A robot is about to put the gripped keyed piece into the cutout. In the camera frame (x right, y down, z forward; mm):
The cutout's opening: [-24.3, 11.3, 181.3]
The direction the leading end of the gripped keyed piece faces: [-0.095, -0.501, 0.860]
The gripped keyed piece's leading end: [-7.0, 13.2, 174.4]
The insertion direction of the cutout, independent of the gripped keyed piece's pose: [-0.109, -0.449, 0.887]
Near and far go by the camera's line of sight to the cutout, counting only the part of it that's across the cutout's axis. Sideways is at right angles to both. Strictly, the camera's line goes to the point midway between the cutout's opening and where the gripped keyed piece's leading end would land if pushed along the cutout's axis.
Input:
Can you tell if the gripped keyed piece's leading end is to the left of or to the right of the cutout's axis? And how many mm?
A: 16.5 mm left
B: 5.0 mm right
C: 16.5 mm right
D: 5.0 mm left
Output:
C
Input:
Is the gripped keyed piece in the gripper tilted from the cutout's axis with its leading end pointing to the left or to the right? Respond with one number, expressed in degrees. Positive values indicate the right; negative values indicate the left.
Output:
1
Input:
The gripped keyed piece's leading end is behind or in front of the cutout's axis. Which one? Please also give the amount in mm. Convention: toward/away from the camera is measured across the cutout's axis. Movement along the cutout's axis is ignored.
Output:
in front, 1.2 mm
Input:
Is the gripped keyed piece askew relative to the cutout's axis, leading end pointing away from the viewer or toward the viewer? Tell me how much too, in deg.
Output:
toward, 3 deg
